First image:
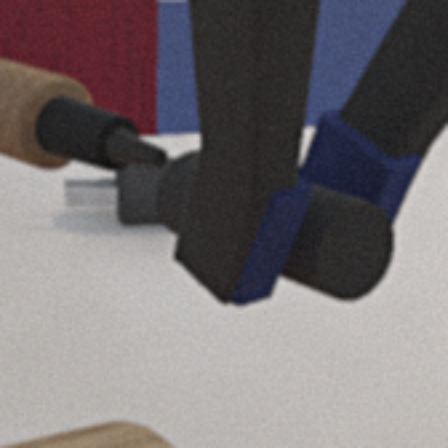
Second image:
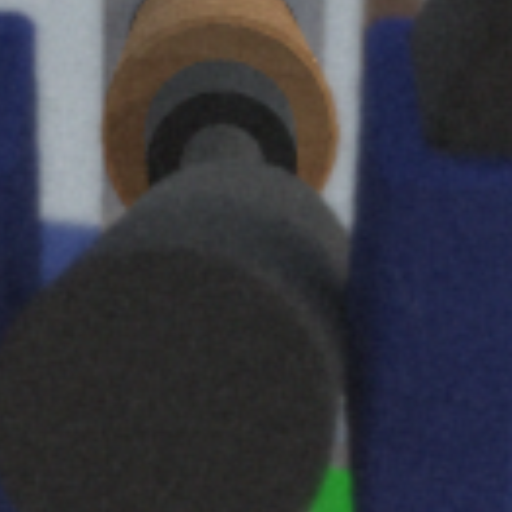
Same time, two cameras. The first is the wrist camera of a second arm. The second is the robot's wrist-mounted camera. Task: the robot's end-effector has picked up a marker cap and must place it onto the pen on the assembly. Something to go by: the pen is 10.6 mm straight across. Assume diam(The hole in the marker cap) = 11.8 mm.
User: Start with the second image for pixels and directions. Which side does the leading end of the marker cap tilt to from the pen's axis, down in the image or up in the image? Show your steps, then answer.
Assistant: Leading end at (233,284)
30 mm back along its center line: (176,388)
If it were straight, that would be at (243,414)
The difference has a component of 24.9 px up in the image
At about 22.43 px/mm, that's 24.9 / 22.43 = 1.1 mm
Its back end leans asin(1.1 / 30) = 2° that way, so its leading end points down in the image
Answer: Down
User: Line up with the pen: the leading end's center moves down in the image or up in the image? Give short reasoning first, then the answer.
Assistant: Leading end at (233,284), pen at (223,191)
Gap along the axis ≈ 6.6 mm
Pushed straight on, it lands at (231,264)
Its miss has a component of 72.7 px down in the image
Scale that way ≈ 16.9 px/mm
Offset = 72.7 / 16.9 = 4.3 mm
Answer: Up
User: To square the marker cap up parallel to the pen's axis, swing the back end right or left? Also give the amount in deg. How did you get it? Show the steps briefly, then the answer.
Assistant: Leading end at (233,284)
30 mm back along its center line: (176,388)
If it were straight, that would be at (243,414)
The difference has a component of 66.6 px left
At about 23.26 px/mm, that's 66.6 / 23.26 = 2.9 mm
Its back end leans asin(2.9 / 30) = 6° that way, so its leading end points right
Answer: Right, 6°
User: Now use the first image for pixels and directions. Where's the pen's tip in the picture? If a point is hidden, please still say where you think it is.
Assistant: (160,158)
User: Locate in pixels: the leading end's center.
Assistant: (191,193)
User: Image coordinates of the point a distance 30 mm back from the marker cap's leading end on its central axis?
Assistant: (323,240)
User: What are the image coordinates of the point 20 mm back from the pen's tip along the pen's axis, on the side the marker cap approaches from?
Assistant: (251,187)
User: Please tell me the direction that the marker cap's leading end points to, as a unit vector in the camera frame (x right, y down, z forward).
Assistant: [-0.45, -0.21, 0.87]
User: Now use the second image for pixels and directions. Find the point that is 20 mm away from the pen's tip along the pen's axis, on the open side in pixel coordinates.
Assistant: (227,250)
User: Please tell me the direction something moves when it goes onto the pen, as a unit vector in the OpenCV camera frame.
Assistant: [-0.02, -0.25, 0.97]
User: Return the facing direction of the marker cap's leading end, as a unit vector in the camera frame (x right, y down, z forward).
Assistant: [0.08, -0.22, 0.97]
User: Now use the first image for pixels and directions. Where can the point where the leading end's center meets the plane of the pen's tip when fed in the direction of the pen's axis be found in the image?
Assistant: (163,183)
